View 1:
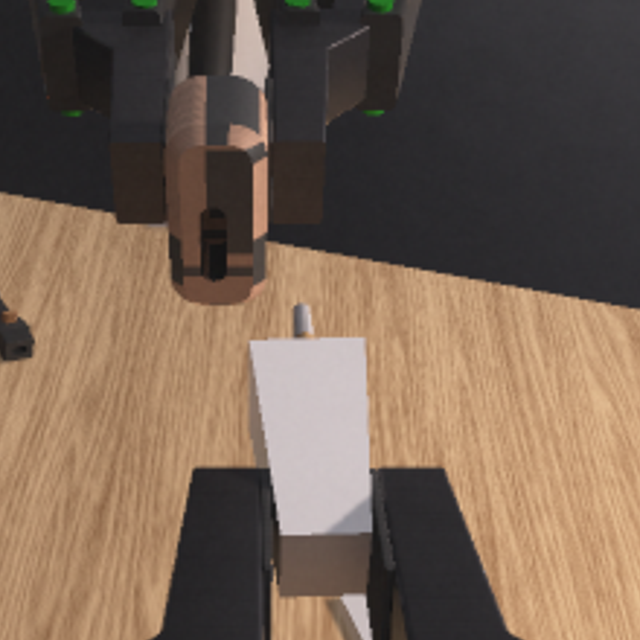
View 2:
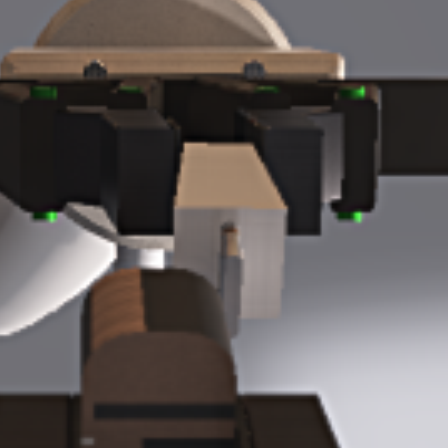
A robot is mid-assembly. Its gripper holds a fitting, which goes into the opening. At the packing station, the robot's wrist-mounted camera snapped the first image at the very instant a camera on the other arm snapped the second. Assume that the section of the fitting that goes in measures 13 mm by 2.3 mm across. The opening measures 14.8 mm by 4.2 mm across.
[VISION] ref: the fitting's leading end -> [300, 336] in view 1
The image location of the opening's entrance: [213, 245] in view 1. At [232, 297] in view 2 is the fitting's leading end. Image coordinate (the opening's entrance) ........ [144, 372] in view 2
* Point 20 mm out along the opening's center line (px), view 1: [210, 332]
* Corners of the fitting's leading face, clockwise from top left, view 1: [293, 304], [309, 303], [306, 367], [291, 367]
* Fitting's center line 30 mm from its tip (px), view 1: [318, 507]
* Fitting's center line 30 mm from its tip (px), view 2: [219, 201]
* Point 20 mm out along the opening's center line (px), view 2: [136, 289]
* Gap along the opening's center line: 2.49 cm
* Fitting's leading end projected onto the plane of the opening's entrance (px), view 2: [254, 401]
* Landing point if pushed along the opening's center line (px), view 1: [294, 225]

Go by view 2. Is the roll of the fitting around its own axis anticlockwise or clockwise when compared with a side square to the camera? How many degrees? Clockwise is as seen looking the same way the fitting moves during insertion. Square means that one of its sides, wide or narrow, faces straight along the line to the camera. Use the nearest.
Anticlockwise, 9°

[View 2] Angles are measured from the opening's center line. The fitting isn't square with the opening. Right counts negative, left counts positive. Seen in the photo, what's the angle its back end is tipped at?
-2°

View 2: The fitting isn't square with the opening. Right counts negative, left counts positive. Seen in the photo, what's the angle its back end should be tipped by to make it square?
2°

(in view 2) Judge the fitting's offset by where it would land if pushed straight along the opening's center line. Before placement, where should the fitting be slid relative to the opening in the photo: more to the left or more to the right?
It should be slid more to the left.

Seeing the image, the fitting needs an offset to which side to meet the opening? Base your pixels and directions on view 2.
The left

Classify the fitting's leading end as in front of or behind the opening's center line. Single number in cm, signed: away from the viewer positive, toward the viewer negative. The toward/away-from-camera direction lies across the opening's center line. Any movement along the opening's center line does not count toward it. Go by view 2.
0.58

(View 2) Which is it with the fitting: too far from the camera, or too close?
Too far from the camera, 5.8 mm.

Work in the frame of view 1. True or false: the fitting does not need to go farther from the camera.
False

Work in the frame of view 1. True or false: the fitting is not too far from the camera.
True

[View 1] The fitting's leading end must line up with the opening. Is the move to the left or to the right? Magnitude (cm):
Left, 1.26 cm

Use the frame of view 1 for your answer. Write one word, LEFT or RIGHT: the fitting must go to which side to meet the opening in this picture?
LEFT
